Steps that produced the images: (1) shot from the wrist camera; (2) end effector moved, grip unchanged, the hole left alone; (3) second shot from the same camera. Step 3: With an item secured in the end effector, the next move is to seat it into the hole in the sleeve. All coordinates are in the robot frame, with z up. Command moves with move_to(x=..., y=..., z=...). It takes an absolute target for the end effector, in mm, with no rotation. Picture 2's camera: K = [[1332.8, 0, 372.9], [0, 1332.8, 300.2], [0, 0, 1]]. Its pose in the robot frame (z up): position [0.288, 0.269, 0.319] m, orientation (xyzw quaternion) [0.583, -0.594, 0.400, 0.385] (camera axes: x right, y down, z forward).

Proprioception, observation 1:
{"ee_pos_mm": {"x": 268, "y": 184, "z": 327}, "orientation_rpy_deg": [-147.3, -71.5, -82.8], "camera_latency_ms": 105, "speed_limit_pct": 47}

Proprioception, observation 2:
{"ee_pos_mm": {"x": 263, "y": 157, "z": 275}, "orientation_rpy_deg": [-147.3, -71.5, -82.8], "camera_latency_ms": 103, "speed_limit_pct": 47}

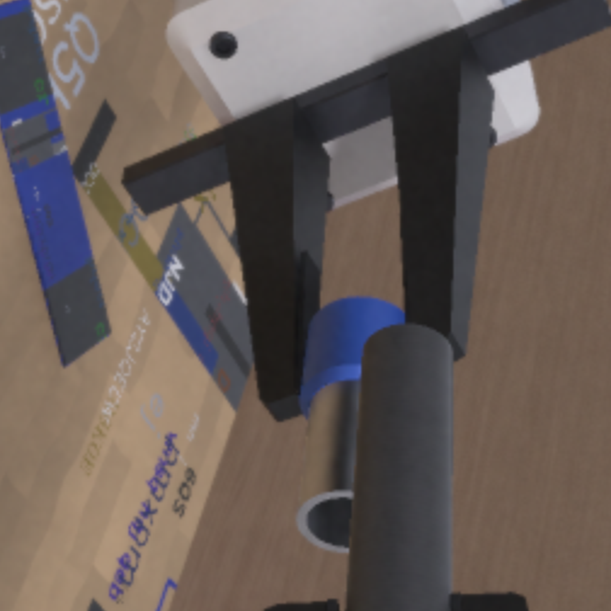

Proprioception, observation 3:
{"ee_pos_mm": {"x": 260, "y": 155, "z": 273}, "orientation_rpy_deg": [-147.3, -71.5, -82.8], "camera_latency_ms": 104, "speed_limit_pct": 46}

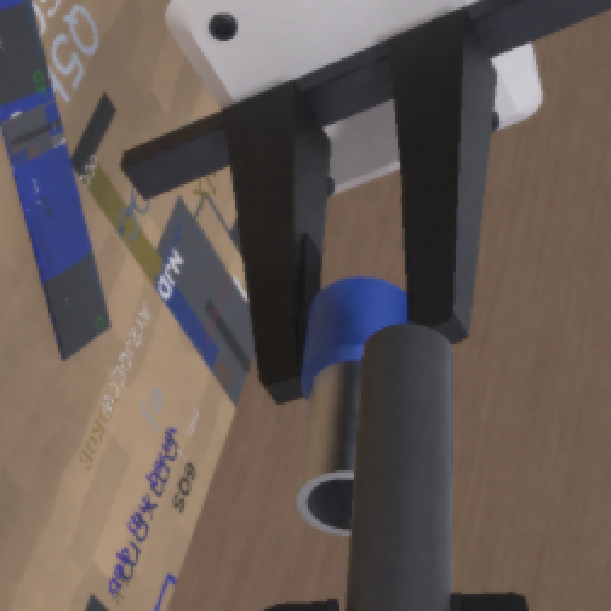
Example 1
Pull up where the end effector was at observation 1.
{"x": 268, "y": 184, "z": 327}
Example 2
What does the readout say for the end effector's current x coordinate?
260 mm
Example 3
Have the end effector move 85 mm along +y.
move_to(x=260, y=240, z=273)
